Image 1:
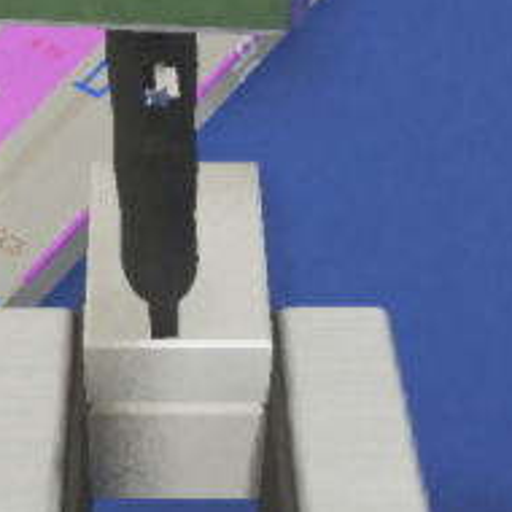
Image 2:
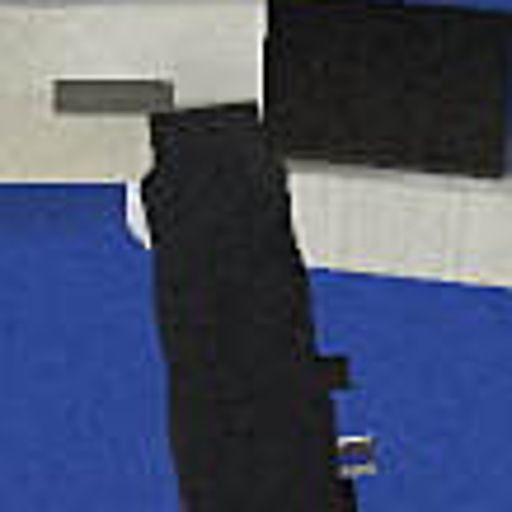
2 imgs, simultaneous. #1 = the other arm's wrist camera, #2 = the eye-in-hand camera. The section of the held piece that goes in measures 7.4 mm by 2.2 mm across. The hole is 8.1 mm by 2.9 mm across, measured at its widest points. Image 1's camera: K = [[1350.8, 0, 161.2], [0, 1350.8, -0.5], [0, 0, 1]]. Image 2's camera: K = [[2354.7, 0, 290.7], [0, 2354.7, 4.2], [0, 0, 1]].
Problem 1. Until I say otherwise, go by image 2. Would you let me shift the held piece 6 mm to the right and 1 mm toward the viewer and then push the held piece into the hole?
Not yet. That move goes the wrong way. Swing the held piece's tail end 6 degrees to the left, pivoting on its leading end. Twist it 5 degrees clockwise, as seen from its tail end. Shift the held piece 6 mm to the left and 1 mm toward the viewer. Then push it straight in.
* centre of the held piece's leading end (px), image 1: (160, 300)
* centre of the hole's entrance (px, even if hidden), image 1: (176, 245)
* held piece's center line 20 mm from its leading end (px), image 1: (155, 143)
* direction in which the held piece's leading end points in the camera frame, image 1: [0.02, 0.71, 0.71]
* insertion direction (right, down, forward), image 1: [0.00, 0.77, 0.63]
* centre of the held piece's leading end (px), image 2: (204, 119)
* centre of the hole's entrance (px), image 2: (113, 98)
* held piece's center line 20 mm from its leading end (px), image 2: (235, 319)
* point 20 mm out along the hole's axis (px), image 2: (99, 291)
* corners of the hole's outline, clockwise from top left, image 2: (51, 80), (173, 81), (173, 116), (53, 115)
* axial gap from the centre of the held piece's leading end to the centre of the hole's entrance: 1 mm
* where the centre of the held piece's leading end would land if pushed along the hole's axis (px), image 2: (204, 115)
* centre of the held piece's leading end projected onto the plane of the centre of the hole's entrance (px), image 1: (160, 304)
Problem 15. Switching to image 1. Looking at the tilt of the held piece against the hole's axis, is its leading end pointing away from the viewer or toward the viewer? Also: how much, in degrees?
6 degrees away
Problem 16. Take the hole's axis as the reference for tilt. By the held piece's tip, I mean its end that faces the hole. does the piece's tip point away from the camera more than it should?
yes
